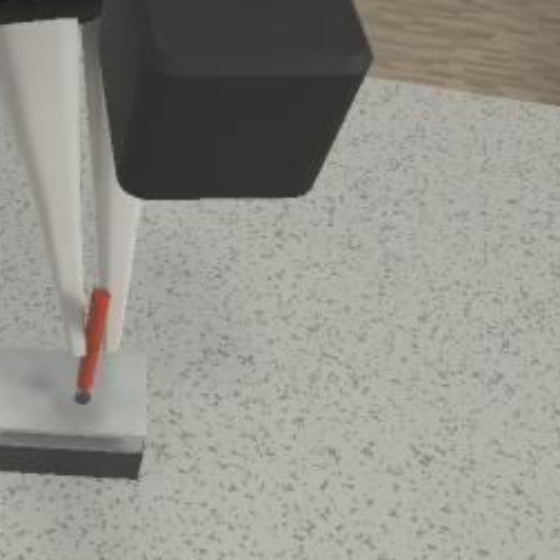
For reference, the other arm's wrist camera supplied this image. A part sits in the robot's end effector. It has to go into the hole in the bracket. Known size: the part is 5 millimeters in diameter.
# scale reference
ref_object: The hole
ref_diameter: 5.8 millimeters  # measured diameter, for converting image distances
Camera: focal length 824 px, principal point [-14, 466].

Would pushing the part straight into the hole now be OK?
Yes. It's lined up and straight, so slide it straight in.
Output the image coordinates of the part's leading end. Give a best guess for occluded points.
[84, 385]
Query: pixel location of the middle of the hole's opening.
[82, 396]
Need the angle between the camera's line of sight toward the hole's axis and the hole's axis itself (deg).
30°
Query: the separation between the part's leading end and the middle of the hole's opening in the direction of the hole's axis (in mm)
7.6 mm
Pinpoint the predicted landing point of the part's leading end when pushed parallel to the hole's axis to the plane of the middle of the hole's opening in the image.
[81, 397]
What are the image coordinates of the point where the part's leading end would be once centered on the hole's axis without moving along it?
[84, 384]
